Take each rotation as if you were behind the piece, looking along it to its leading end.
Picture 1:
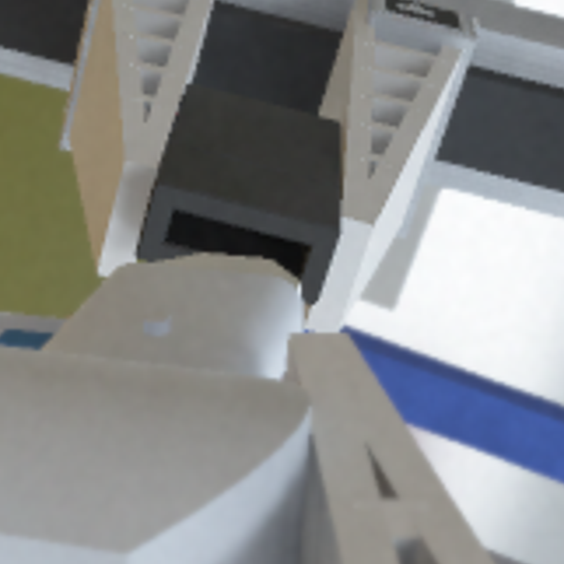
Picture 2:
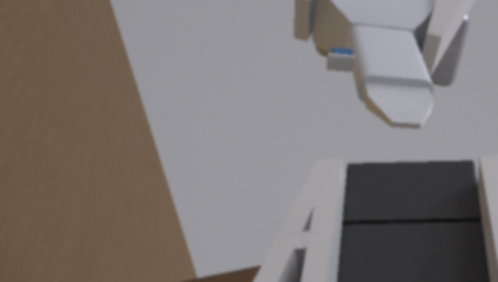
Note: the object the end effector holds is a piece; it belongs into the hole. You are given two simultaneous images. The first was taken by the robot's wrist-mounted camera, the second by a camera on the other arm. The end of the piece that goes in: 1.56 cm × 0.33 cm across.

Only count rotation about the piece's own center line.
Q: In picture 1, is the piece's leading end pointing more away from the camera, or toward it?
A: away

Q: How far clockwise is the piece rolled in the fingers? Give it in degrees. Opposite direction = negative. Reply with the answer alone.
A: 1
